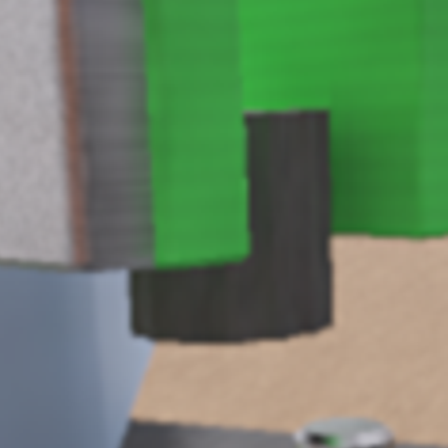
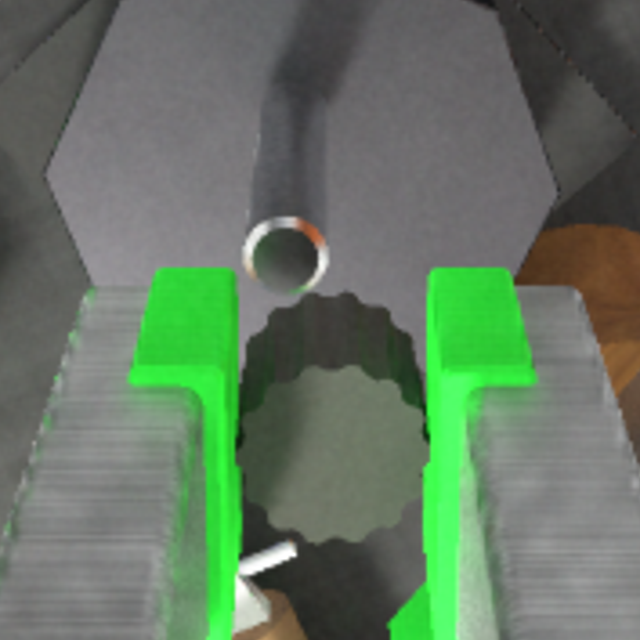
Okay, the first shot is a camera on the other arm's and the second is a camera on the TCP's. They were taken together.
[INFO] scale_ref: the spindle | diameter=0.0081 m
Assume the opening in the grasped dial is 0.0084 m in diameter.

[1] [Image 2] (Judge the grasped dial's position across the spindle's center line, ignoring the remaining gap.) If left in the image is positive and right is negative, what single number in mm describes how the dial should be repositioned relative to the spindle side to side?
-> +4.5 mm

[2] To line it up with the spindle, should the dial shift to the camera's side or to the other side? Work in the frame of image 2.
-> the camera's side

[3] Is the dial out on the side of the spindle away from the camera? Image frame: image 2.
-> Yes

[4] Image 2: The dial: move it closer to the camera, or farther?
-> Closer
